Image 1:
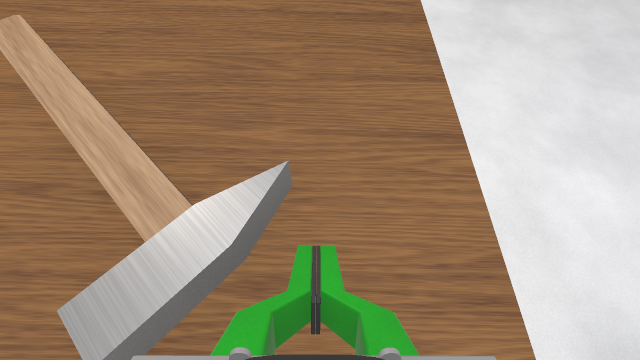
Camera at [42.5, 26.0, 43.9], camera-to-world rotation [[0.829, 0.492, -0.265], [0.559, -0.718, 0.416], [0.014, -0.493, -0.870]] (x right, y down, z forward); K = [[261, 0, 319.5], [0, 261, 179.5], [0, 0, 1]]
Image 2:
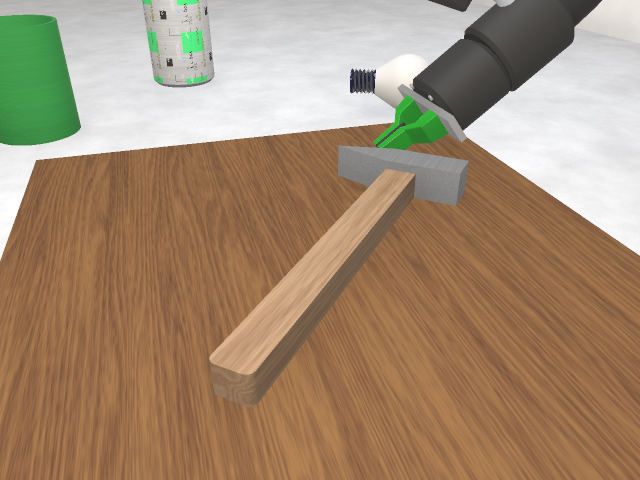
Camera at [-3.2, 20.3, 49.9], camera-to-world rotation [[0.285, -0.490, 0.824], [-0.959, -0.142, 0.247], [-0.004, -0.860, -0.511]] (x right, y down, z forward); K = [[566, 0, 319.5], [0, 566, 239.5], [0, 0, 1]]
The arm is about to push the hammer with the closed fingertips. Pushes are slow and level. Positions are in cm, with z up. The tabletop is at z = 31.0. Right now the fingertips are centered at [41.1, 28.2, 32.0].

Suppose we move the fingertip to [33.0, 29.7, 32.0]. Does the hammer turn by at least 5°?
Yes
